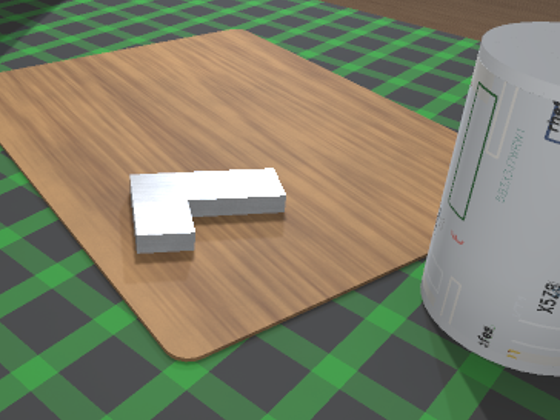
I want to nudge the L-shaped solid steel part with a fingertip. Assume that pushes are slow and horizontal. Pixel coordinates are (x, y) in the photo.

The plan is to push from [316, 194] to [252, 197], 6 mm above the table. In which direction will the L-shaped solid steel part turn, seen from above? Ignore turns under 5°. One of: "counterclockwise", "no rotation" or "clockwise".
no rotation
